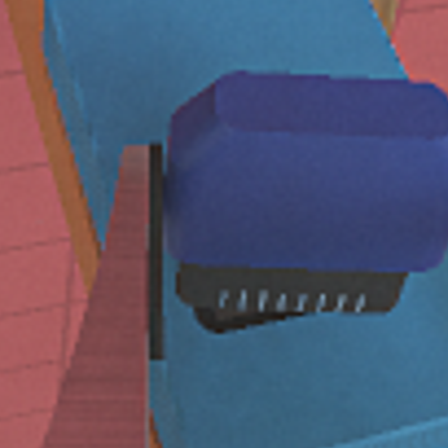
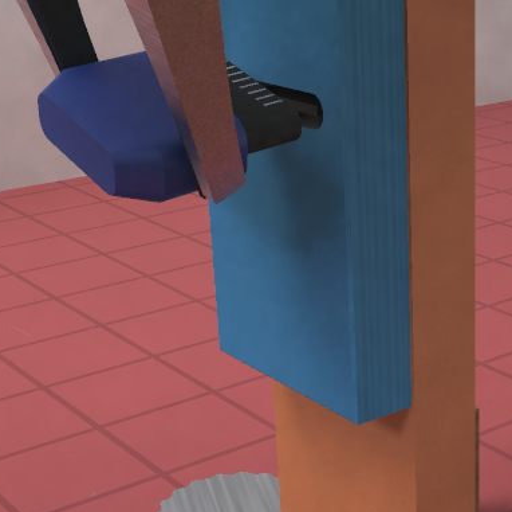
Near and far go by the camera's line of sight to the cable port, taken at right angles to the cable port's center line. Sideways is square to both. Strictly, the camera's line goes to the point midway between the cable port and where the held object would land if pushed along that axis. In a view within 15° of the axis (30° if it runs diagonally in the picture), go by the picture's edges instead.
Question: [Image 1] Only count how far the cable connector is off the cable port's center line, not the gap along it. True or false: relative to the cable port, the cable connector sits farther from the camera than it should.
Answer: False
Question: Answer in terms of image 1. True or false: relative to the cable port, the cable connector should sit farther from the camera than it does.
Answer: True
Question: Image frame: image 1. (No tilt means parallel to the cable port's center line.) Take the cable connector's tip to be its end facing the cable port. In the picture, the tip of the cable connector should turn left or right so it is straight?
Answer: left
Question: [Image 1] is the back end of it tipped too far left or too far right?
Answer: left
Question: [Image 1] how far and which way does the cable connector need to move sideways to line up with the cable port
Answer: 1 mm right
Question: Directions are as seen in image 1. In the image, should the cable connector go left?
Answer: No
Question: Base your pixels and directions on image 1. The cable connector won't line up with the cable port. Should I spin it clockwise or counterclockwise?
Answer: Spin it 17° counterclockwise.
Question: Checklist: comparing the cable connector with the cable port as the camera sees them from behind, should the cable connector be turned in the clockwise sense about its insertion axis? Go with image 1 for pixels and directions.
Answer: No
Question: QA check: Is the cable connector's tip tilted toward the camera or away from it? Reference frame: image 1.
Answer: The tip is tilted 4° toward the camera.
